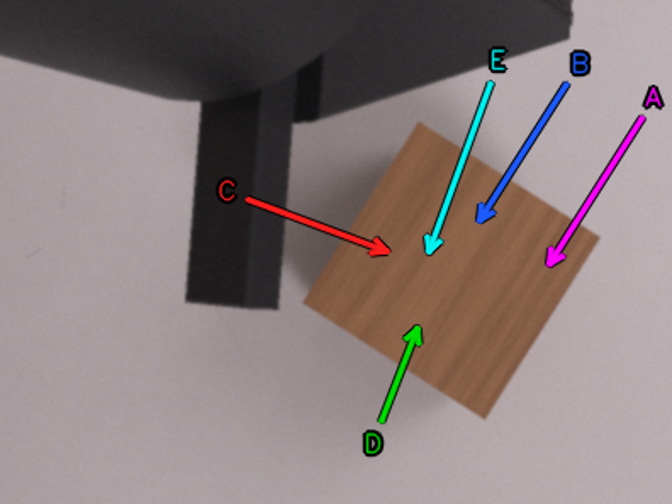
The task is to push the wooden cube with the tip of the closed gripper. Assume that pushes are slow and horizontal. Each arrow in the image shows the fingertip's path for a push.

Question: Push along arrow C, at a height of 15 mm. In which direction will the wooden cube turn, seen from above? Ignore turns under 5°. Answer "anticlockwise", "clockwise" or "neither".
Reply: neither

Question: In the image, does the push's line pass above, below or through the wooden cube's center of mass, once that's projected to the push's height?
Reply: Through it

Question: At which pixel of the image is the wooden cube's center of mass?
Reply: (442, 270)

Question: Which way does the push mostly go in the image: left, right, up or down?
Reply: right
